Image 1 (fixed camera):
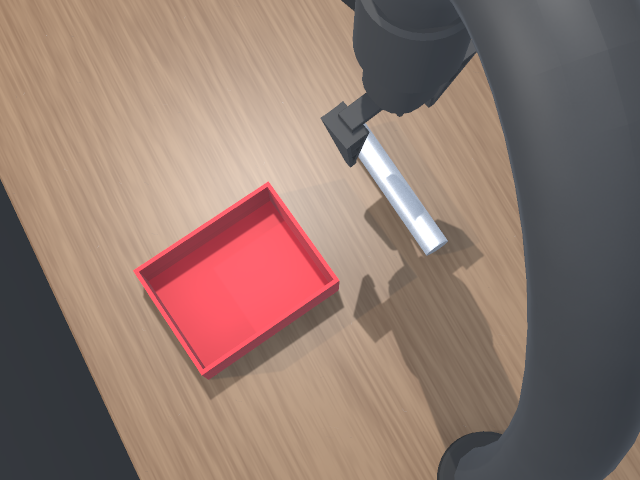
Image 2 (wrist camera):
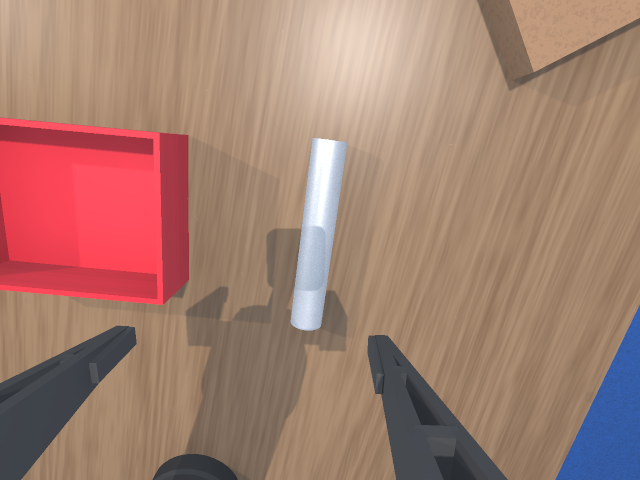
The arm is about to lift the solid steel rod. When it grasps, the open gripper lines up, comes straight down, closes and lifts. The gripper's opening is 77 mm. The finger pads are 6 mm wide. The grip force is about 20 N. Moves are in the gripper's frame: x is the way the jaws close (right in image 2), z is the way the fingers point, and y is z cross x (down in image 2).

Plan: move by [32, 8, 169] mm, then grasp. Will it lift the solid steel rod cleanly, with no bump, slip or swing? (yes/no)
yes
